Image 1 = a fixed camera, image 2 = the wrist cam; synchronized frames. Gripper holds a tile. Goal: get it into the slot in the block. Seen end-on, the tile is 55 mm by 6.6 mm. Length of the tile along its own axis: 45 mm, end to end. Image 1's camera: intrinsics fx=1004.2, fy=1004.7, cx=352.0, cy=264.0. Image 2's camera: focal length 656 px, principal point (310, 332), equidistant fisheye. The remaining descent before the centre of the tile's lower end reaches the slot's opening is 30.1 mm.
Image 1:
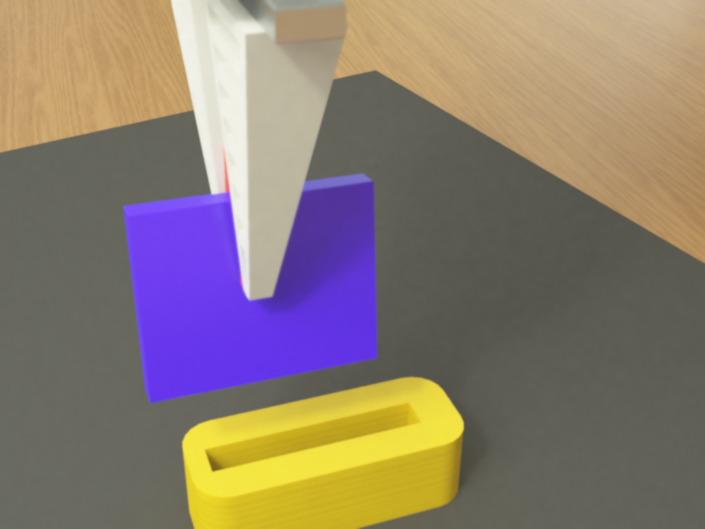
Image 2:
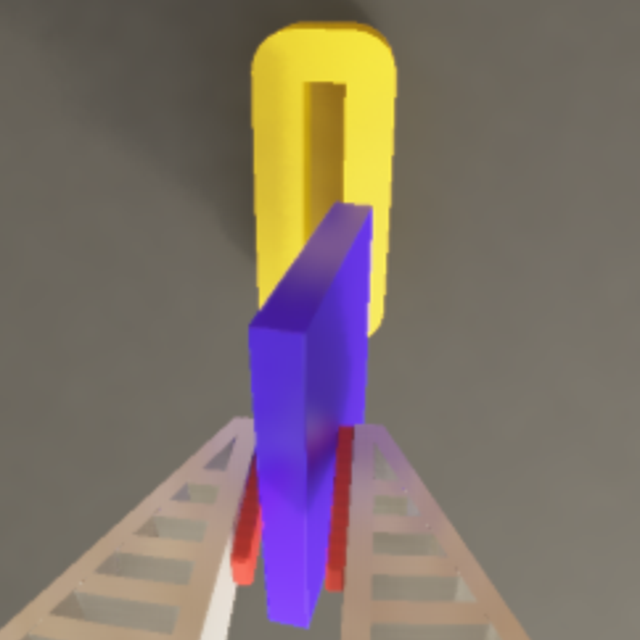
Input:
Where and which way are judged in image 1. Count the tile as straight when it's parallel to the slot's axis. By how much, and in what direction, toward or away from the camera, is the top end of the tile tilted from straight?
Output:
9° away from the camera
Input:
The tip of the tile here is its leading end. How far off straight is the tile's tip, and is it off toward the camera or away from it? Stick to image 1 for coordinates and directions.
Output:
9°, toward the camera
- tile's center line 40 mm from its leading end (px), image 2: (293, 483)
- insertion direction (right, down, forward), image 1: [-0.01, 0.85, 0.53]
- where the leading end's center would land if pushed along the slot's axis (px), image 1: (268, 467)
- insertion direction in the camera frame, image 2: [0.09, -0.52, 0.85]
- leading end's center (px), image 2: (350, 342)
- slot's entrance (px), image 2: (323, 210)
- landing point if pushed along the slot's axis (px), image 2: (355, 272)
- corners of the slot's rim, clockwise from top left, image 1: (204, 449), (408, 402), (421, 422), (212, 472)
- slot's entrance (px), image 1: (314, 435)
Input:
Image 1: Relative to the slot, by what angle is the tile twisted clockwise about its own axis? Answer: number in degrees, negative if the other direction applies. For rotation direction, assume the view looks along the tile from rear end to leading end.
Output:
-1
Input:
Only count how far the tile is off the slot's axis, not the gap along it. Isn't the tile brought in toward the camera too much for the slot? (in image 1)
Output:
Yes
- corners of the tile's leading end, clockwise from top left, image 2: (335, 201), (373, 204), (361, 455), (331, 451)
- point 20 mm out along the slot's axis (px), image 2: (315, 247)
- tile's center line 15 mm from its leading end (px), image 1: (260, 317)
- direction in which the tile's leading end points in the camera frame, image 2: [0.25, -0.48, 0.84]
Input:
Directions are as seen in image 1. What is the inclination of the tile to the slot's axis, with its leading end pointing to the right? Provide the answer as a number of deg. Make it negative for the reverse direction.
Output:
+1
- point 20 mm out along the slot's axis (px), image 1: (314, 375)
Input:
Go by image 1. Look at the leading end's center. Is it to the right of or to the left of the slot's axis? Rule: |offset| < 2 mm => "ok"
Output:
left
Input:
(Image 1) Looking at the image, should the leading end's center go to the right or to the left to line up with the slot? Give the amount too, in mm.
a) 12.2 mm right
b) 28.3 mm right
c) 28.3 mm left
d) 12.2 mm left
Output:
a
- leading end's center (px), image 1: (264, 374)
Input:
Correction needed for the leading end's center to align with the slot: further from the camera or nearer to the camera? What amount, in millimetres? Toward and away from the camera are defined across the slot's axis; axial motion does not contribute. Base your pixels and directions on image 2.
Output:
nearer, 14.1 mm
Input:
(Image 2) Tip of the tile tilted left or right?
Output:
Right
